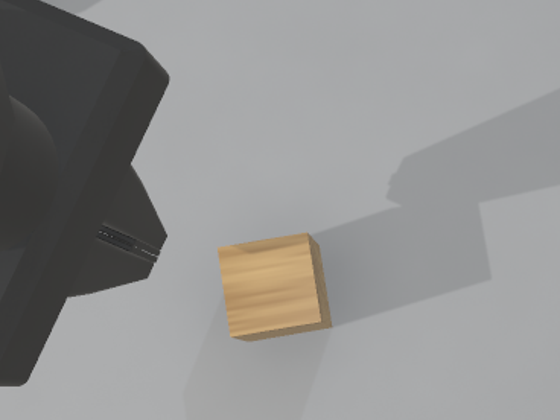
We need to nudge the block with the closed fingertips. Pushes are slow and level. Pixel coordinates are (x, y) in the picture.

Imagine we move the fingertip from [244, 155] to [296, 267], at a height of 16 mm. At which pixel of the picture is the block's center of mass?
[277, 289]

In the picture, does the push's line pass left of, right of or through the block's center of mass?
Right of it

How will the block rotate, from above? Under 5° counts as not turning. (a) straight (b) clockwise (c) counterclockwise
b
